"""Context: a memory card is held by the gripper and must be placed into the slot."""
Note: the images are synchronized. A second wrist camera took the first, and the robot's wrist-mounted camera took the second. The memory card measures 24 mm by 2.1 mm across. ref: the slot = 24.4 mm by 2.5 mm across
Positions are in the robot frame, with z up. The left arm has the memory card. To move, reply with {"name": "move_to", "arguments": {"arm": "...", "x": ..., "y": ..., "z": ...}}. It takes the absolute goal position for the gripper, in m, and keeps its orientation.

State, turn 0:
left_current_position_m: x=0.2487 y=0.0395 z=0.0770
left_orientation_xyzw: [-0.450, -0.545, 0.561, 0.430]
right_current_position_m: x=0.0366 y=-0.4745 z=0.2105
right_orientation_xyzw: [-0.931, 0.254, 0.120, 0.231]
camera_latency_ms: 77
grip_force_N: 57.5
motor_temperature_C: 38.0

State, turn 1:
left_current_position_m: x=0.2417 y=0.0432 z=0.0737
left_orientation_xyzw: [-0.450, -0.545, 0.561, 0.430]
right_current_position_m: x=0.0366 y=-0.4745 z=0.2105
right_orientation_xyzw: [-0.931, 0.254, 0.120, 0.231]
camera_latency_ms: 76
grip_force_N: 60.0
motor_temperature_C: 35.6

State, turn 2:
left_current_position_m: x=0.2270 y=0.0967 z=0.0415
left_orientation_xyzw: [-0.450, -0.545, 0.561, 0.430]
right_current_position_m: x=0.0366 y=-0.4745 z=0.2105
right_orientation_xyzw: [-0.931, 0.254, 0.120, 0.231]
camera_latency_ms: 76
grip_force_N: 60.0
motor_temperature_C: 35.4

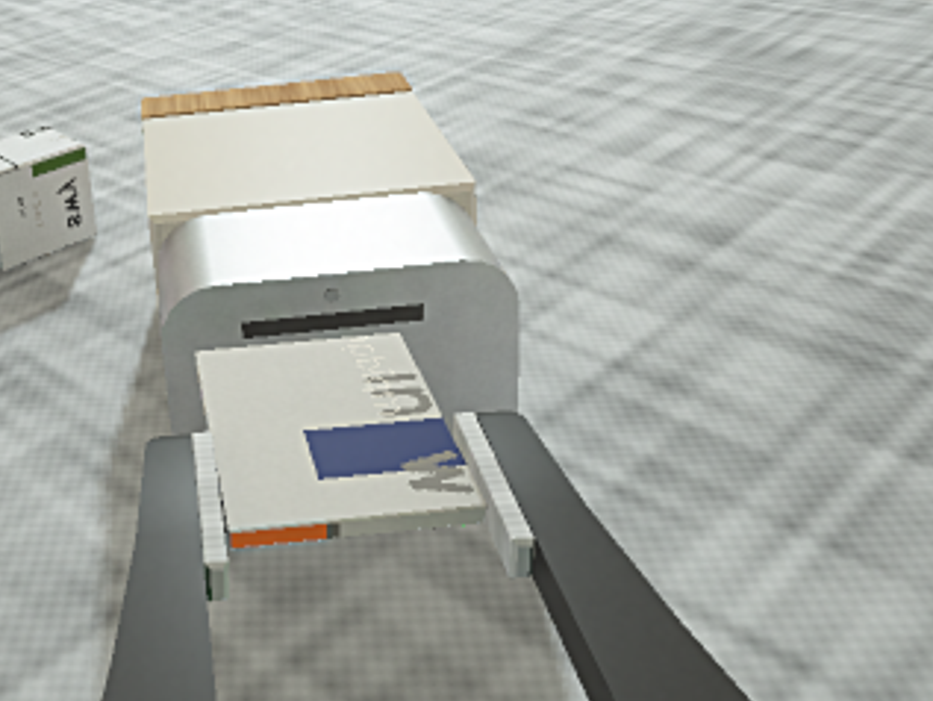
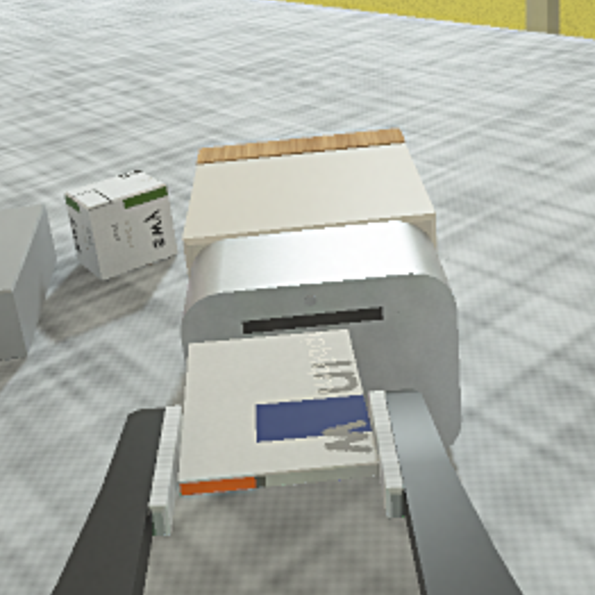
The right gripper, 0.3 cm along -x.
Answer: {"name": "move_to", "arguments": {"arm": "right", "x": 0.0336, "y": -0.4745, "z": 0.2105}}

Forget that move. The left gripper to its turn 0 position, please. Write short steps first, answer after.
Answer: Now at x=0.2270 y=0.0967 z=0.0415
Move by x=0.0217 y=-0.0572 z=0.0355
x: 0.2270 + 0.0217 = 0.2487
y: 0.0967 - 0.0572 = 0.0395
z: 0.0415 + 0.0355 = 0.0770
Answer: {"name": "move_to", "arguments": {"arm": "left", "x": 0.2487, "y": 0.0395, "z": 0.0770}}
